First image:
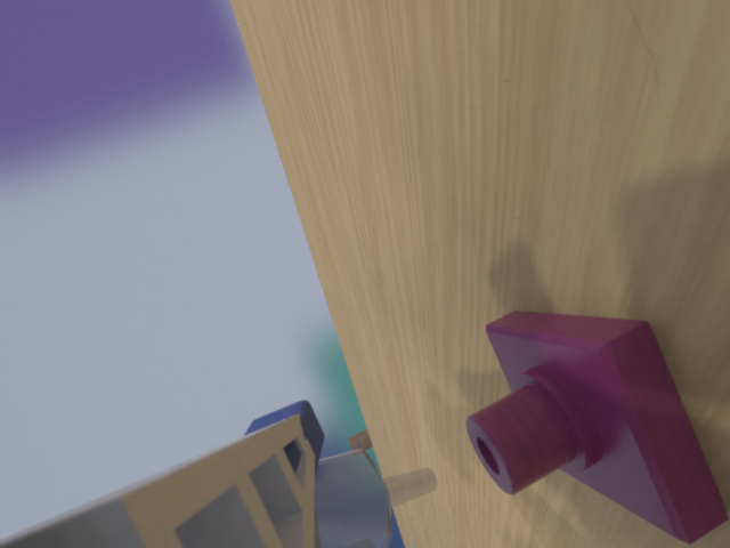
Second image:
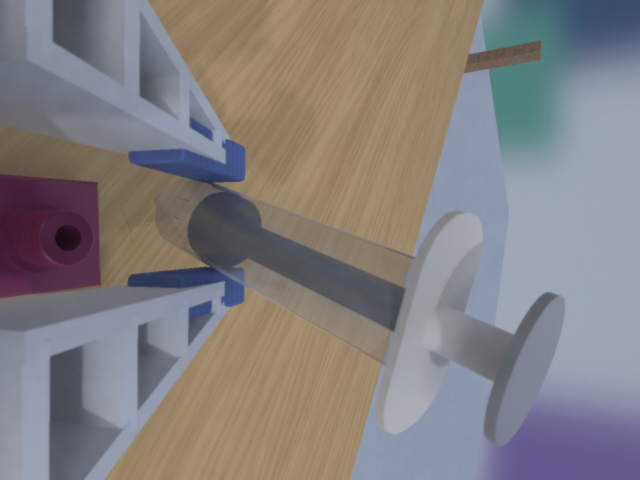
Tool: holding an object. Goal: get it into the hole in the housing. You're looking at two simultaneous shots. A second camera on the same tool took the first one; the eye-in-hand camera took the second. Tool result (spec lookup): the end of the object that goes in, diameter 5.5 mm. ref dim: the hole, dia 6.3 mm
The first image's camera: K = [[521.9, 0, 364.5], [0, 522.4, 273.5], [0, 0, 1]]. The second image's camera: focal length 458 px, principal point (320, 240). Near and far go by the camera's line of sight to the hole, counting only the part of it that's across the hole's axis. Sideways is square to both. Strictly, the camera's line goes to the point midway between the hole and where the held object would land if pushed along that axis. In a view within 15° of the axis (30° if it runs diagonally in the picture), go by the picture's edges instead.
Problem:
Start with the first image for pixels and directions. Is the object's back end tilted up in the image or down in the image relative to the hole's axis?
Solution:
Up
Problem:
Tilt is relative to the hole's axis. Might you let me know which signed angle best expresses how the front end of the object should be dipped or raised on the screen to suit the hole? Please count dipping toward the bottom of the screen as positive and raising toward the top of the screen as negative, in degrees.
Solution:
-10°
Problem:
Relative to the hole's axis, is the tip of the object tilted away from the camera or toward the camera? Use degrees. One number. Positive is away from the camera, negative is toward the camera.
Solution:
18
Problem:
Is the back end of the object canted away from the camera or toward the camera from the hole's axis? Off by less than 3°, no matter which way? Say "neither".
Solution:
Toward
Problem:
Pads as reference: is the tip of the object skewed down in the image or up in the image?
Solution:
Down
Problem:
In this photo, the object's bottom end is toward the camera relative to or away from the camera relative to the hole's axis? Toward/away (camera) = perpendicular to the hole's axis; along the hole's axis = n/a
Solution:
Away
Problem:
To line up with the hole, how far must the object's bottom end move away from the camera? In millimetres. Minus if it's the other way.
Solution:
-24.5
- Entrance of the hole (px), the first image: (487, 455)
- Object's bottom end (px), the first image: (431, 479)
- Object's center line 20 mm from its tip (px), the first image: (338, 507)
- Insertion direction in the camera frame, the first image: [0.89, -0.41, 0.20]
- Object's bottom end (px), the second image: (161, 199)
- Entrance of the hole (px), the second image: (68, 237)
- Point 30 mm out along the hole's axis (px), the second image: (155, 237)
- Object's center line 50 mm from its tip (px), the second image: (286, 257)
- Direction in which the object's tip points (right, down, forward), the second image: [-0.73, -0.29, 0.62]
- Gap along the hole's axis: 6.4 mm
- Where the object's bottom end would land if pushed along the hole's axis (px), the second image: (145, 200)
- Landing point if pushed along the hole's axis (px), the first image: (458, 464)
